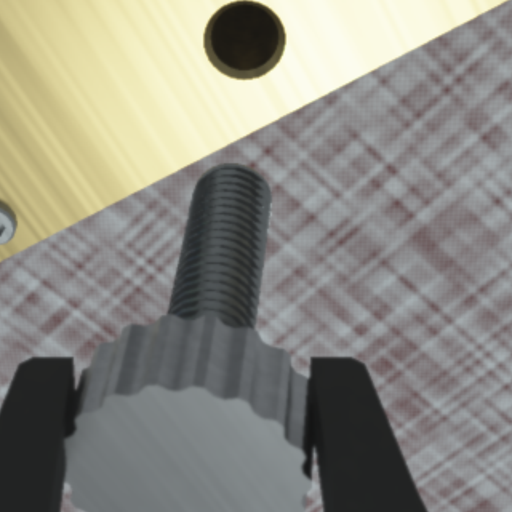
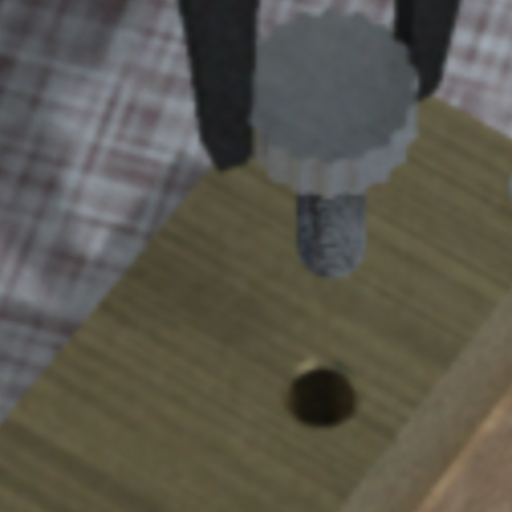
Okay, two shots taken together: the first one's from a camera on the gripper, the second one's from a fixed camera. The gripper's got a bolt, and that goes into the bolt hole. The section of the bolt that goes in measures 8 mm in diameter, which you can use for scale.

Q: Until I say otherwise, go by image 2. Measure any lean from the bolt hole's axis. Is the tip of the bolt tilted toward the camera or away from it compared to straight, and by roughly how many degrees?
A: Away from the camera, 6.0°

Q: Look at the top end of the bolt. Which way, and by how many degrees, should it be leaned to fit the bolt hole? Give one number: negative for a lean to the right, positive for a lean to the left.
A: -1.5°

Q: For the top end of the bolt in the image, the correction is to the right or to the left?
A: right

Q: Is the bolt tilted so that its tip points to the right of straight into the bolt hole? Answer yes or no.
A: yes

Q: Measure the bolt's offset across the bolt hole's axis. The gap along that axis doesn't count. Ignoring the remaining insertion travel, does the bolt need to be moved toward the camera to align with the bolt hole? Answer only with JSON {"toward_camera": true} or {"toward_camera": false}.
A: {"toward_camera": false}

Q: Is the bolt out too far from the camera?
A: No

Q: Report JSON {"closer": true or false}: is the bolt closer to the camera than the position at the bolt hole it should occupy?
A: {"closer": true}
